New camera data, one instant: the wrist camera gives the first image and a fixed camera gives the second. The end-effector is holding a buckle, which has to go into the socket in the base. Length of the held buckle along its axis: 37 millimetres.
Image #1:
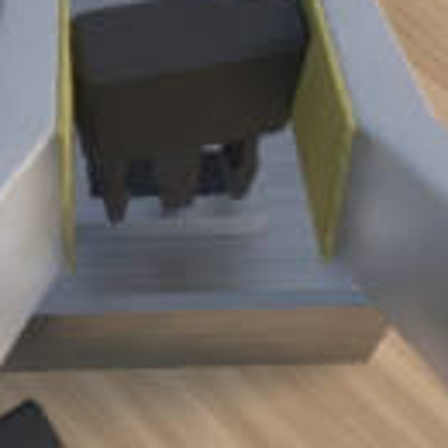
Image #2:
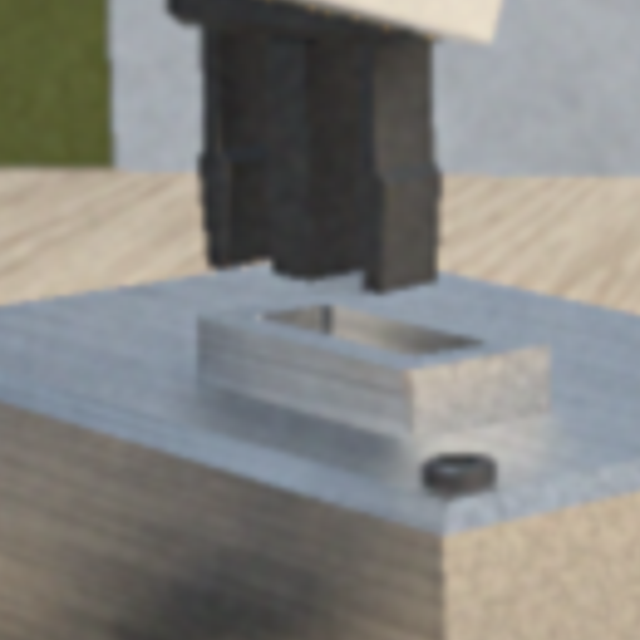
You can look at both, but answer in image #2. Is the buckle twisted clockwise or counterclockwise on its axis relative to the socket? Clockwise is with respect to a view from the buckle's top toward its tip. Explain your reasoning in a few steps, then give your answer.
Across its tip, its midline runs from [290, 281] to [350, 268]
Matched to the socket, that would run from [286, 280] to [355, 269]
So it's rolled about 10° counterclockwise
=> counterclockwise

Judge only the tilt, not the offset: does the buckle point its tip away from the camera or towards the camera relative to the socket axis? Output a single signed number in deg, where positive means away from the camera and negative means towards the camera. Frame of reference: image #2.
0

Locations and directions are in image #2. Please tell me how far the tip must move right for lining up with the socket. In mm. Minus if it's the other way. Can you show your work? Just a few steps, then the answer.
Tip at [320, 275], socket at [370, 329]
Gap along the axis ≈ 5.0 mm
Pushed straight in, it lands at [322, 340]
Its miss has a component of 47.9 px left
Scale that way ≈ 13.63 px/mm
Offset = 47.9 / 13.63 = 3.5 mm
=> 3.5

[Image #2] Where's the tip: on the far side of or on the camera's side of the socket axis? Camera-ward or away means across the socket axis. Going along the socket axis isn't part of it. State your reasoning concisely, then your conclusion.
Image #2: tip at [320, 275], socket at [370, 329]
Image #1: tip at [173, 189], socket at [163, 173]
Let g be the gap along the axis, d the offset away from image #2's camera, and s the offset to the right in image #2
s ≈ -3.5 mm
In image #2 it looks 4.2 mm out along the axis: 0.98 g + 0.2 d = 4.2
In image #1 it looks 1.5 mm across the axis (right is positive): -0.89 d + 0.46 s = 1.5
Solving: g = 5.0 mm, d = -3.5 mm
=> camera's side

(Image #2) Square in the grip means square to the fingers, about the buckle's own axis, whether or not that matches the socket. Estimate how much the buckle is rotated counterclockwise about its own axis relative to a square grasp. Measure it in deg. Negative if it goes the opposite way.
10
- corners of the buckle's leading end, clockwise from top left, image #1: [100, 181], [234, 156], [247, 197], [109, 224]
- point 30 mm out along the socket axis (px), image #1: [173, 51]
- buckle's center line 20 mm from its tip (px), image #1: [181, 111]
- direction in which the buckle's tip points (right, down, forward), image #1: [0.01, 0.57, 0.82]
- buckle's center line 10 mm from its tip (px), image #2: [317, 141]
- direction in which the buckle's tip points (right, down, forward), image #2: [-0.01, 0.99, 0.15]
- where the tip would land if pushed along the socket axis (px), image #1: [171, 206]
